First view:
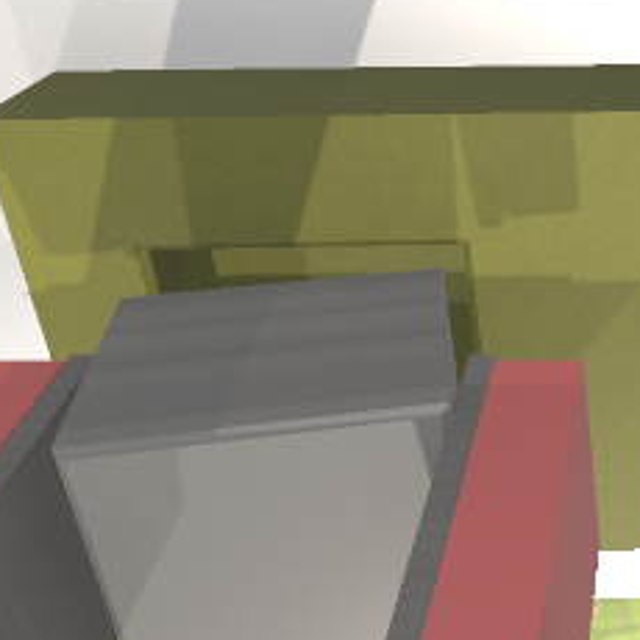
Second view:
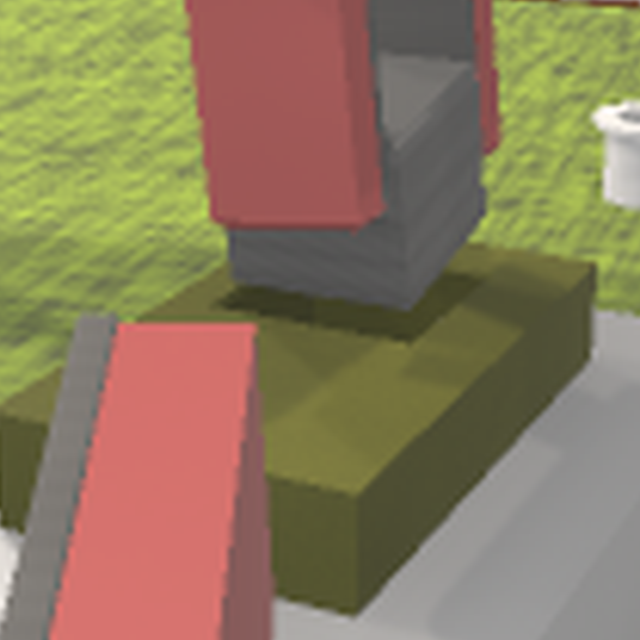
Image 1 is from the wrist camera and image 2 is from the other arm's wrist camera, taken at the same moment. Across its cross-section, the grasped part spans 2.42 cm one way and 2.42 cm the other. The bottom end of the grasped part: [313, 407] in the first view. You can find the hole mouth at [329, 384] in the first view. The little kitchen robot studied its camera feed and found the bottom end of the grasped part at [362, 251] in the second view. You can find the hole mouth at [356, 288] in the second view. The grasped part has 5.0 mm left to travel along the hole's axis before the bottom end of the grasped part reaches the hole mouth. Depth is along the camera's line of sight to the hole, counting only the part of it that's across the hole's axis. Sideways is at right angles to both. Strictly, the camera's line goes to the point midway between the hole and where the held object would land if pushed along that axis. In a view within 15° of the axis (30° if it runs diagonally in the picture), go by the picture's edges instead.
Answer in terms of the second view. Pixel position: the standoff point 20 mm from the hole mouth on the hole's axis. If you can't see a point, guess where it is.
[357, 135]
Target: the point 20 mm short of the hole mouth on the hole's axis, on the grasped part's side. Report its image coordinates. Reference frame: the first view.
[262, 522]
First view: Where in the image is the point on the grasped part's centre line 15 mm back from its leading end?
[299, 514]
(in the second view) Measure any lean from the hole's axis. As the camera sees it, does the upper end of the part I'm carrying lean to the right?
No
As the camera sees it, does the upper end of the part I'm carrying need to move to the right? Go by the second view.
Yes
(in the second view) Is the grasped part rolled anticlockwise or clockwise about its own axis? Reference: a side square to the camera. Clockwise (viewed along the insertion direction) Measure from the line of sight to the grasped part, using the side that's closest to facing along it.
clockwise
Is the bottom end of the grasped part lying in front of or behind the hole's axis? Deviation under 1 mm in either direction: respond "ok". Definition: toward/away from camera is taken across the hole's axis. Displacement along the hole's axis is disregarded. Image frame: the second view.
ok
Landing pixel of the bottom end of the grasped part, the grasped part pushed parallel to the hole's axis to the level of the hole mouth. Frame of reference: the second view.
[362, 289]
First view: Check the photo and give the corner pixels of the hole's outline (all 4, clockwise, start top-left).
[144, 253], [460, 247], [491, 499], [212, 506]
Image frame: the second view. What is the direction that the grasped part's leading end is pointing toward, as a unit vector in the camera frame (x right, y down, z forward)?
[0.07, 0.85, 0.51]
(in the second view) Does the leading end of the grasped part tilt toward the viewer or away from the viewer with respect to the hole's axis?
away
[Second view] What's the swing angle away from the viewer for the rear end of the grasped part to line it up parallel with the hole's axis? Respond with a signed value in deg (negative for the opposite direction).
+9
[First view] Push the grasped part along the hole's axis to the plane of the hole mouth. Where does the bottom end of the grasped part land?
[328, 377]
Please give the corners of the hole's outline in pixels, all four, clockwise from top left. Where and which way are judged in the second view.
[217, 304], [312, 242], [488, 272], [408, 340]
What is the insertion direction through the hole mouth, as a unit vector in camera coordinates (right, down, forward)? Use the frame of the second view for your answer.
[-0.02, 0.93, 0.37]
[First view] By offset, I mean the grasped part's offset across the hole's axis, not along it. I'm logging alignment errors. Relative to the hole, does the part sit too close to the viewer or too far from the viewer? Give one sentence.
It sits too close to the viewer.
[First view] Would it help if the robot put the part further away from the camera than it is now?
Yes
